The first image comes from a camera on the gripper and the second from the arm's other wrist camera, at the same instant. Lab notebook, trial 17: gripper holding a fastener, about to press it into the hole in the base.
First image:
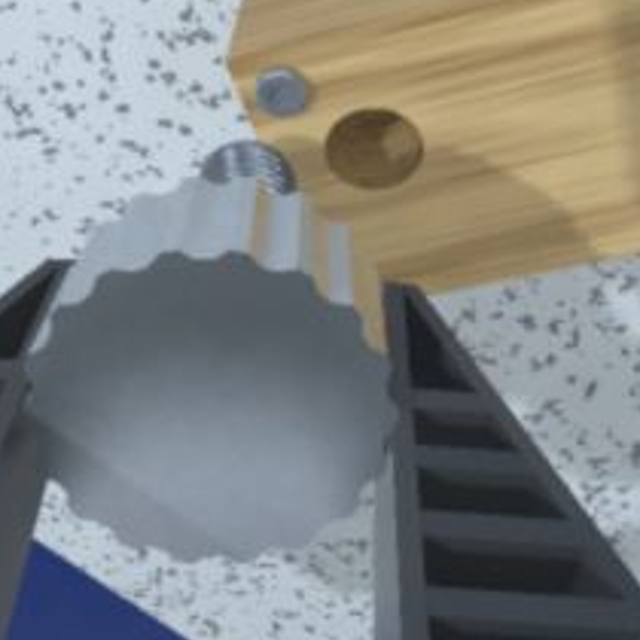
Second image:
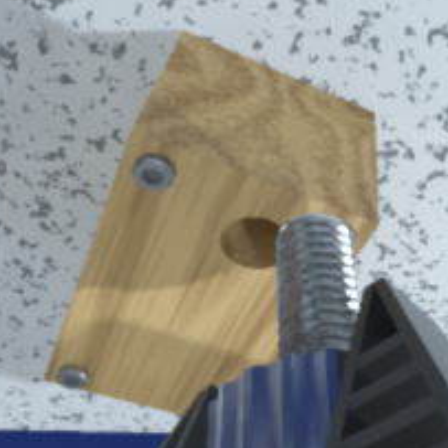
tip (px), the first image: (248, 183)
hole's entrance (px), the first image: (374, 150)
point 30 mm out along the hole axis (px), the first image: (379, 328)
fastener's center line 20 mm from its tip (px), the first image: (233, 276)
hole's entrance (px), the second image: (256, 243)
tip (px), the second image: (313, 235)
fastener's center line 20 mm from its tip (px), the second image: (321, 351)
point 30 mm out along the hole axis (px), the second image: (228, 393)
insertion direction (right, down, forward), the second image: [-0.02, -0.59, 0.80]
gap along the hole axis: 8.7 mm
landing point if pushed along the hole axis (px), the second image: (316, 200)
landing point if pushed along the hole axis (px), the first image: (256, 141)

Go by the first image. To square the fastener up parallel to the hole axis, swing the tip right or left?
right

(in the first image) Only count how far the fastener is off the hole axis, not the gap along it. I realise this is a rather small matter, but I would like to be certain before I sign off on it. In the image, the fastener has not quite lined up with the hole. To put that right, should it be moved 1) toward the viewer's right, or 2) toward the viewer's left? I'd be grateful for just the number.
1

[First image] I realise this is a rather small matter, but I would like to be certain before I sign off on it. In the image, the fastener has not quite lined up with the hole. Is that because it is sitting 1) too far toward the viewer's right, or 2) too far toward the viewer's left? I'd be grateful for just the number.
2

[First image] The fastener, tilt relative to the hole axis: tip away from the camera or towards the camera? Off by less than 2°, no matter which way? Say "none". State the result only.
away

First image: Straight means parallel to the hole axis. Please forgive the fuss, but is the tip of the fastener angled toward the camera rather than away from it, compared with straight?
No

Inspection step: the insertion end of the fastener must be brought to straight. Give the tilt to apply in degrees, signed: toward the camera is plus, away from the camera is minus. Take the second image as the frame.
-8°

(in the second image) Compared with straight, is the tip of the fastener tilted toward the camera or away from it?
The tip is tilted 8° toward the camera.
